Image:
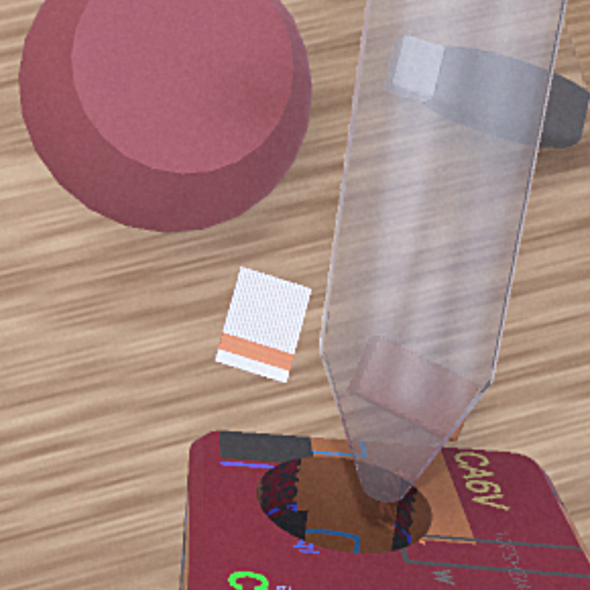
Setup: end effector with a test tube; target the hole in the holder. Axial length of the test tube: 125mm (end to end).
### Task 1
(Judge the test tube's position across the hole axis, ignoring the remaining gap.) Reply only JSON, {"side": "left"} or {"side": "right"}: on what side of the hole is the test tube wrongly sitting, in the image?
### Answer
{"side": "right"}
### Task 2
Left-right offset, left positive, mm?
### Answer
-4.5 mm
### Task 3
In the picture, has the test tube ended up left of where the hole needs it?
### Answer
No
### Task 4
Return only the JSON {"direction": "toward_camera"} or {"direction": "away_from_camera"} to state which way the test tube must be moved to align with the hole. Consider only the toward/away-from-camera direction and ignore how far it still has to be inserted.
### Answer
{"direction": "toward_camera"}
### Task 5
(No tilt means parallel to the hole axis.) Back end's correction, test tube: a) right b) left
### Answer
b
